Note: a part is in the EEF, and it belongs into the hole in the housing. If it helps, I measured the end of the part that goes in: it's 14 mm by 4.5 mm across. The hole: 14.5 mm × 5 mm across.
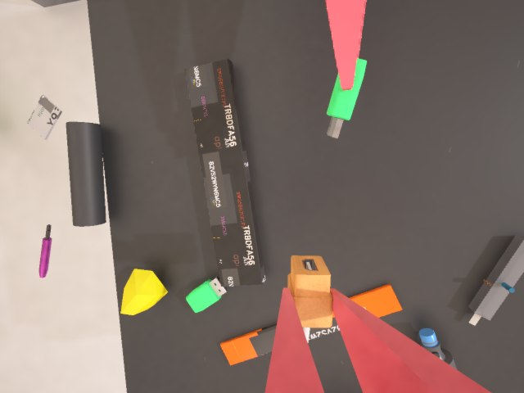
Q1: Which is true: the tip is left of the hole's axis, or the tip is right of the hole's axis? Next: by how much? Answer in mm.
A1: Right, 8.4 mm
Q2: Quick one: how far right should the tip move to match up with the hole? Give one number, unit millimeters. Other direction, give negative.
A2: -8.4
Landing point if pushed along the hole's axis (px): (326,260)
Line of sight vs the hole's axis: 70°
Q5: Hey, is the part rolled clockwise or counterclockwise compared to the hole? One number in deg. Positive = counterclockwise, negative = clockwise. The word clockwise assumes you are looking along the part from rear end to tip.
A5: -6
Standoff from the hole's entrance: 61.8 mm
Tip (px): (331,136)
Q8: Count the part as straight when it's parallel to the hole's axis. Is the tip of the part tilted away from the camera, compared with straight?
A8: Yes
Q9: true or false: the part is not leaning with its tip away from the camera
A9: false
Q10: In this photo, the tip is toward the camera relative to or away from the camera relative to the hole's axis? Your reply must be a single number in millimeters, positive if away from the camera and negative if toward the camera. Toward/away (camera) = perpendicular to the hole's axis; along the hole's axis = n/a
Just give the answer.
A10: 8.1
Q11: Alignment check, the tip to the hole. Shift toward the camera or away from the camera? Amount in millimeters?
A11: Toward, 8.1 mm
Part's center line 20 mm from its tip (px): (344,93)
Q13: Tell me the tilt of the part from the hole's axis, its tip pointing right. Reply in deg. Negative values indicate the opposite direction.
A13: -14
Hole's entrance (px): (309,264)
